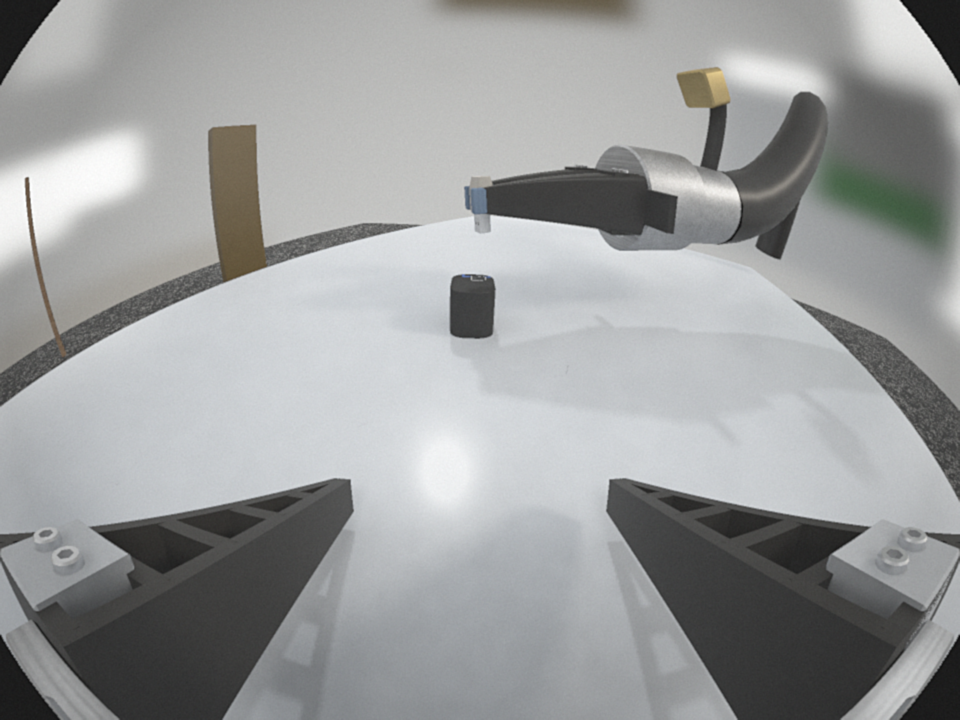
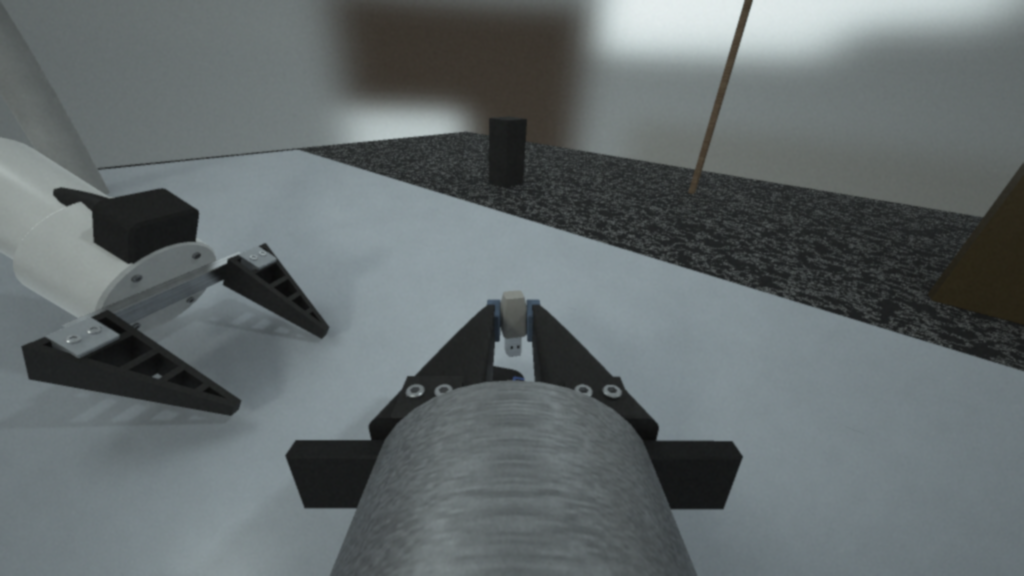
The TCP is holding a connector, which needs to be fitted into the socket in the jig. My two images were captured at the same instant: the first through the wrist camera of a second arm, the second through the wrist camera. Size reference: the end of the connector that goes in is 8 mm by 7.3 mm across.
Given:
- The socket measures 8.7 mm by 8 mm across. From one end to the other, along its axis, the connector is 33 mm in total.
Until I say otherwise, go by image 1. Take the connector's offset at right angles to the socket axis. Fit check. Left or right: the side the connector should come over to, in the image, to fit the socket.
Left
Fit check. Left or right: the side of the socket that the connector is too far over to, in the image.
Right
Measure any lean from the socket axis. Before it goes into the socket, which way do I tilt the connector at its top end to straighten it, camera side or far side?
Far side
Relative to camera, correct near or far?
Near
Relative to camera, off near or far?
Far
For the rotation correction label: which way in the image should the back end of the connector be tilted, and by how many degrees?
Right, 4.8°
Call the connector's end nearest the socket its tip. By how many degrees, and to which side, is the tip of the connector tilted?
4.8° to the right
